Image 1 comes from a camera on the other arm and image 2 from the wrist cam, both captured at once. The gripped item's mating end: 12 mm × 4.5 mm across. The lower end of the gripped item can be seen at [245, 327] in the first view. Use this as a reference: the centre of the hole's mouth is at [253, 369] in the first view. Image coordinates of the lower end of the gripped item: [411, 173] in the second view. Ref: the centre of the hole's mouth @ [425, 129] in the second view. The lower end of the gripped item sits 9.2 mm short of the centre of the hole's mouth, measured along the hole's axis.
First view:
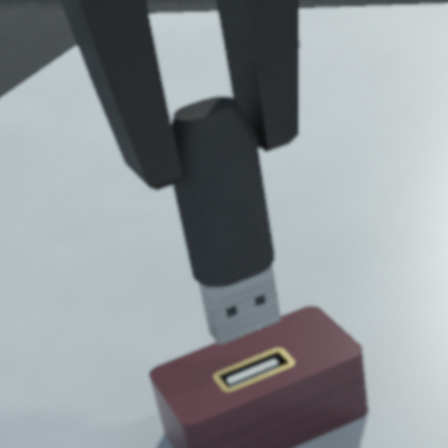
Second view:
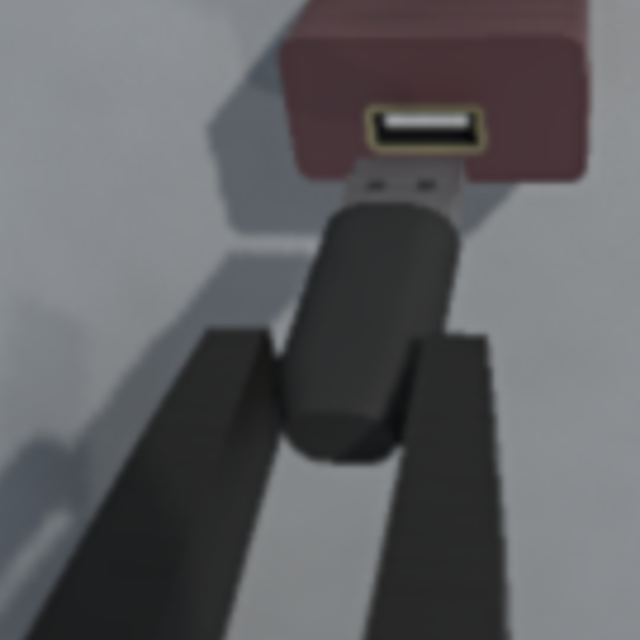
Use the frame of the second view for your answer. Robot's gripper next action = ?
It's lined up and straight, so slide it straight in.

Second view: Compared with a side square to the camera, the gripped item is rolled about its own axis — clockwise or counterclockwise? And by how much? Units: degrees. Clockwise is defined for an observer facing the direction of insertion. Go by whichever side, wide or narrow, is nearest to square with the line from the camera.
19 degrees counterclockwise
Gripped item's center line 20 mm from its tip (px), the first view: [226, 225]
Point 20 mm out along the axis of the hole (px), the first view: [235, 273]
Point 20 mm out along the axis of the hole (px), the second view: [395, 231]
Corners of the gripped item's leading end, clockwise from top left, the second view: [356, 155], [464, 156], [467, 190], [361, 189]
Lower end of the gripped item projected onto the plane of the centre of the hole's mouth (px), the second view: [424, 129]
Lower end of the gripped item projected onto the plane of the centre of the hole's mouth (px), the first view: [253, 369]

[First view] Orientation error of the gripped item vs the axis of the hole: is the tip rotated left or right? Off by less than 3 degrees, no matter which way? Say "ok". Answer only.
ok
